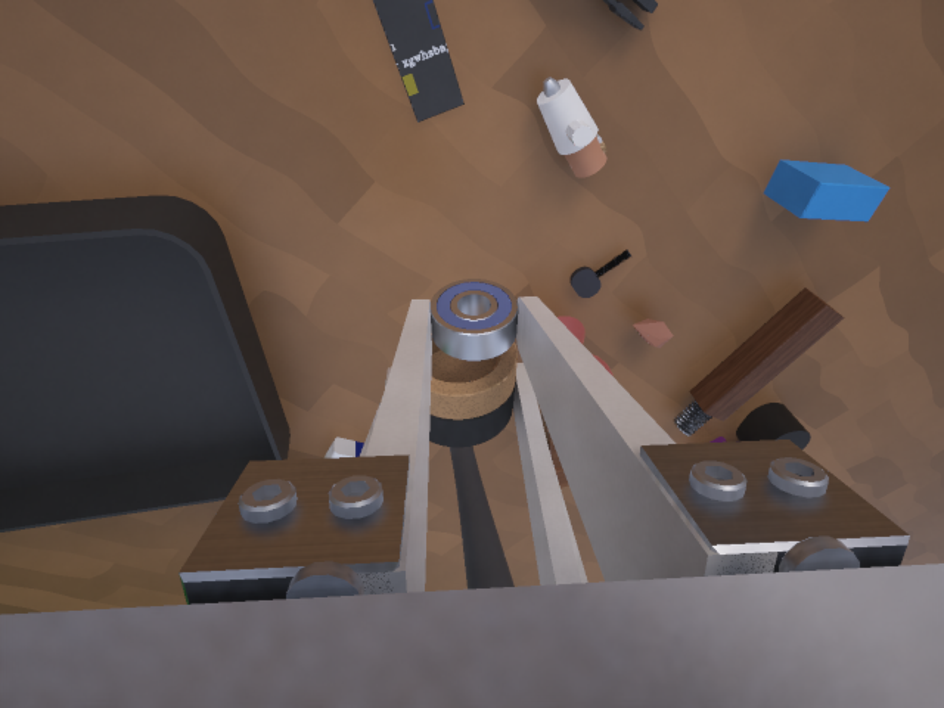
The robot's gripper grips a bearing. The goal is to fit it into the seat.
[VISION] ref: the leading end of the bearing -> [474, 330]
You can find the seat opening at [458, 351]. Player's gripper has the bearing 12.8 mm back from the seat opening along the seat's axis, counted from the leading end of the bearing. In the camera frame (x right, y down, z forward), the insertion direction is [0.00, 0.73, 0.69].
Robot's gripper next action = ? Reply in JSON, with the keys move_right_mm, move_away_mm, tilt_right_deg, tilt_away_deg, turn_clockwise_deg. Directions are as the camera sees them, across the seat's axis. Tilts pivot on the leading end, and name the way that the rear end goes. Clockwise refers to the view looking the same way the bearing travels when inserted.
{"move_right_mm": -4.9, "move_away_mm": 4.8, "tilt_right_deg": 1, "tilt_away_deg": 1, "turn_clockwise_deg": 0}
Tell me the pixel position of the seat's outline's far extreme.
[458, 325]
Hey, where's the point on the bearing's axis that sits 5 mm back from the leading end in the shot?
[474, 317]
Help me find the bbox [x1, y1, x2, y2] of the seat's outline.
[418, 325, 498, 380]
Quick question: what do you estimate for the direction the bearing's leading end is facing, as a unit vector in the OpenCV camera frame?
[0.01, 0.71, 0.70]
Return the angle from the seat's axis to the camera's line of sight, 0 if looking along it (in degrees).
46.9°
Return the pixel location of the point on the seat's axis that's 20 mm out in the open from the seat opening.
[457, 300]
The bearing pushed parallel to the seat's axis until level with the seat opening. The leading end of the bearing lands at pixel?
[473, 362]
